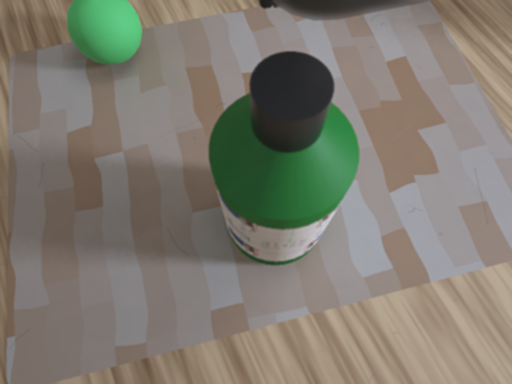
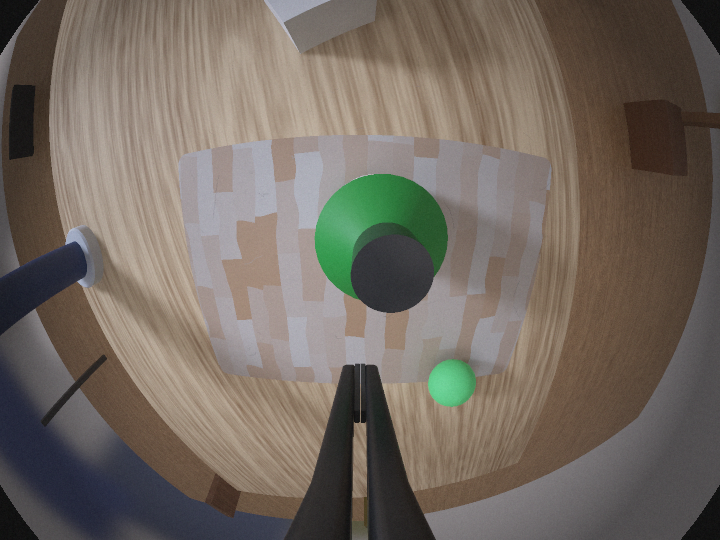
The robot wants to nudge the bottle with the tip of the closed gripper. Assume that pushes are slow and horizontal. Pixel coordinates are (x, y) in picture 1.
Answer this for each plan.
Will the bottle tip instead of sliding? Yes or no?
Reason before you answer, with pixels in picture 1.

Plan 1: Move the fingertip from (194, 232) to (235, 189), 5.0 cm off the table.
Center of mass: (278, 185)
The push is 5.0 cm up, and the edge of the base is 3.3 cm past the center of mass.
Tipping takes table friction over about 0.7, and most tables have less.
Answer: No
